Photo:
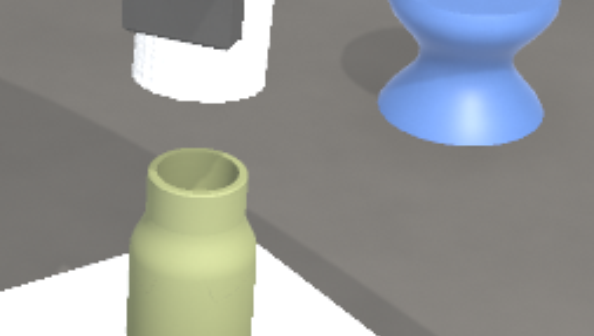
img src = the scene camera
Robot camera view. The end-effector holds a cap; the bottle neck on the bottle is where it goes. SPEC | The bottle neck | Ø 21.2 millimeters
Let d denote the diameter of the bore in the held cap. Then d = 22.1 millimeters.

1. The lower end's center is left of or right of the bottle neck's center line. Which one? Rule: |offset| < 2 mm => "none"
none

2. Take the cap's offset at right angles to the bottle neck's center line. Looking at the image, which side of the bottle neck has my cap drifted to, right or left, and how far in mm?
Left, 1.0 mm

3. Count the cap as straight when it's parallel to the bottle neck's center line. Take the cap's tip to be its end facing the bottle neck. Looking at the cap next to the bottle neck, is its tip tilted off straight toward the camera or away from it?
Its tip is tilted off toward the camera.

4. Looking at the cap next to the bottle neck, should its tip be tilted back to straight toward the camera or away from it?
Its tip should be tilted back away from the camera.

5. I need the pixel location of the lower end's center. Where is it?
[198, 78]

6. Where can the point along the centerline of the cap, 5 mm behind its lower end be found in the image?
[200, 55]

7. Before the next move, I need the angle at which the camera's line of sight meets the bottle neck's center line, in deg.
61 degrees

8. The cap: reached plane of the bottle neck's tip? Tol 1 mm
No

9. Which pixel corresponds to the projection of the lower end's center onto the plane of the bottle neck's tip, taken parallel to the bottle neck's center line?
[193, 170]
